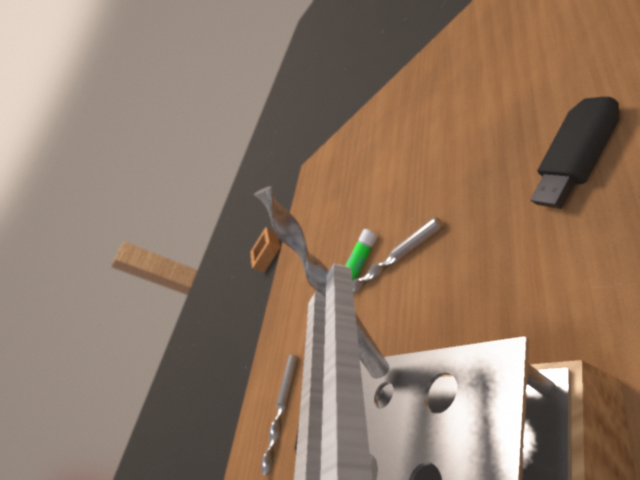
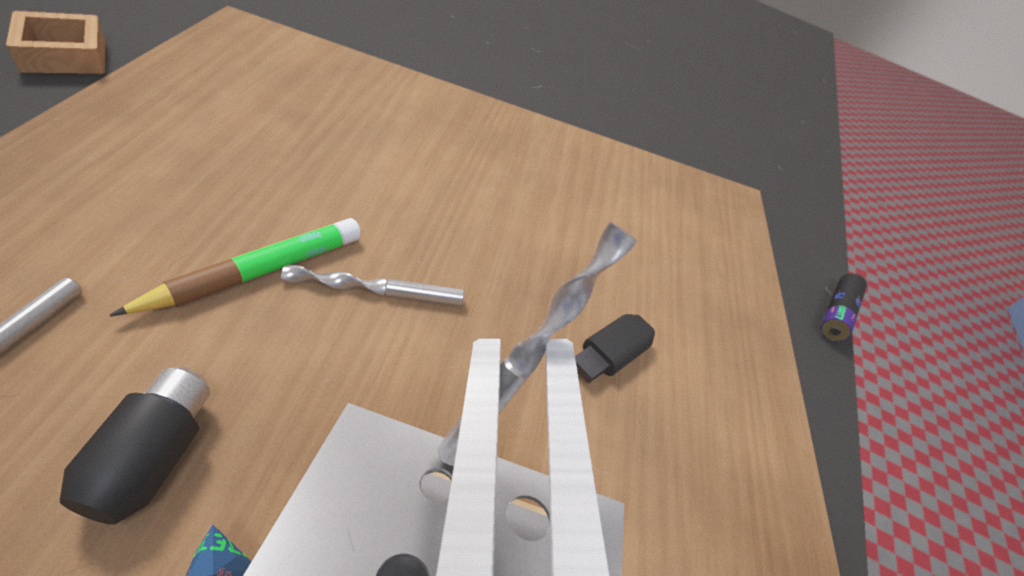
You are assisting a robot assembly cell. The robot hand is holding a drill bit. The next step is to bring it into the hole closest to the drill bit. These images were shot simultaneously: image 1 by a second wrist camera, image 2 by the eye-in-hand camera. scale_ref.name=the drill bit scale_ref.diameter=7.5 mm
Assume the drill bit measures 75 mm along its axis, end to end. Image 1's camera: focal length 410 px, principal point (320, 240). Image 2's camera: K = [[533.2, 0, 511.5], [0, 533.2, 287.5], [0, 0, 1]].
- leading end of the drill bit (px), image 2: (448, 456)
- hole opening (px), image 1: (383, 394)
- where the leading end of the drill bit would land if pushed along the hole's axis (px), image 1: (387, 375)
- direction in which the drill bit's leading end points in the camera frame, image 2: [-0.56, 0.76, 0.33]
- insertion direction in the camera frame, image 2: [-0.28, 0.75, 0.60]
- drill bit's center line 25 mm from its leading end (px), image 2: (499, 390)
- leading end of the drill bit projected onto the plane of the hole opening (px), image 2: (445, 463)
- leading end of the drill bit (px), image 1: (380, 371)

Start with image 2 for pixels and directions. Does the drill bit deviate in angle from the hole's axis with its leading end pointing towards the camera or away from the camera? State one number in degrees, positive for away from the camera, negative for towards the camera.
-17

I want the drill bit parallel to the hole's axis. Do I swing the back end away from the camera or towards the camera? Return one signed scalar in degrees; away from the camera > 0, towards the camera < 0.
-17

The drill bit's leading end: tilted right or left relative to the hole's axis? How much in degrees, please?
15° left

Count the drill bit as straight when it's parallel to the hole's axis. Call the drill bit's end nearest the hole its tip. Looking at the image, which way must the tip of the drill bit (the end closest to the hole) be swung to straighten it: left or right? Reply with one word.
right
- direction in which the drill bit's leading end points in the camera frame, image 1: [0.50, 0.80, 0.34]
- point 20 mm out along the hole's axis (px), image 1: (338, 368)
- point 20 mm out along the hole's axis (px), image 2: (454, 439)

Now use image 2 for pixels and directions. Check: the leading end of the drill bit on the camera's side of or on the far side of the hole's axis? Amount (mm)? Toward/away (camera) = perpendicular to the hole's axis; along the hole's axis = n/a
6.7 mm to the far side

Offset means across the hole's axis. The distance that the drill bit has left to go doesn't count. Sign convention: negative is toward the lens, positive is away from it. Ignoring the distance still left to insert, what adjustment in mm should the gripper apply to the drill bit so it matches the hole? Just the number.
-6.7
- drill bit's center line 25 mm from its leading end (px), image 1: (346, 319)
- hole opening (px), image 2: (437, 484)

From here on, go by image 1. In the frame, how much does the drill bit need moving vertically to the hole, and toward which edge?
6.2 mm, toward the bottom edge

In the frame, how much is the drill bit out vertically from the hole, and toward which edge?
6.2 mm, toward the top edge
